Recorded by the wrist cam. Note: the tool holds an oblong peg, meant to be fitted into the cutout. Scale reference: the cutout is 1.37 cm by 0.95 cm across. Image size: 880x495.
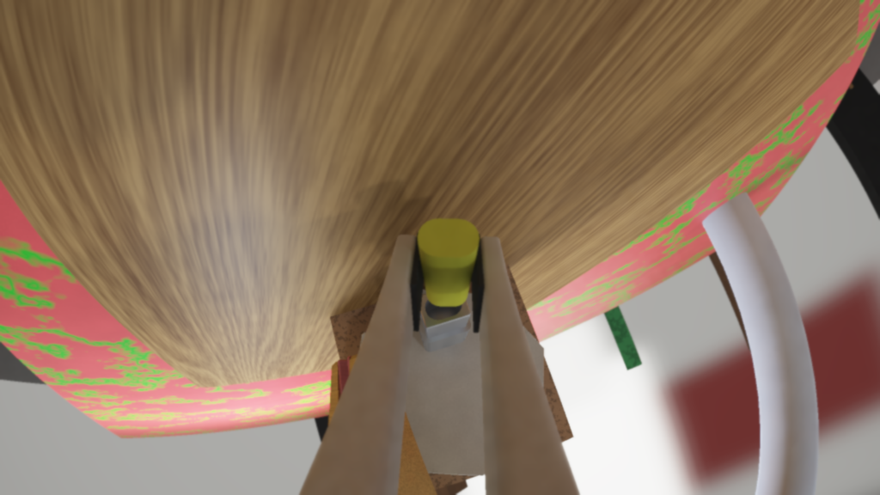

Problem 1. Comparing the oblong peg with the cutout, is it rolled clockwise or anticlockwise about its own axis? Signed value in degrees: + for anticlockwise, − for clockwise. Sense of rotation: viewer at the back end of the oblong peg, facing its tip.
-20
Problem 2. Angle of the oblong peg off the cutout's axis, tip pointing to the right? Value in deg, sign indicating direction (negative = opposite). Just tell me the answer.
1
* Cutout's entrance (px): (443, 305)
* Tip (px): (447, 292)
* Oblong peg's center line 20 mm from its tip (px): (447, 271)
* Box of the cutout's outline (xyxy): [425, 291, 461, 320]
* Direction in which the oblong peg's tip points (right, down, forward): [0.01, 0.42, 0.91]
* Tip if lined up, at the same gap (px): (444, 293)
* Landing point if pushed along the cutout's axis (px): (445, 304)
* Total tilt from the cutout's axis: 1 deg
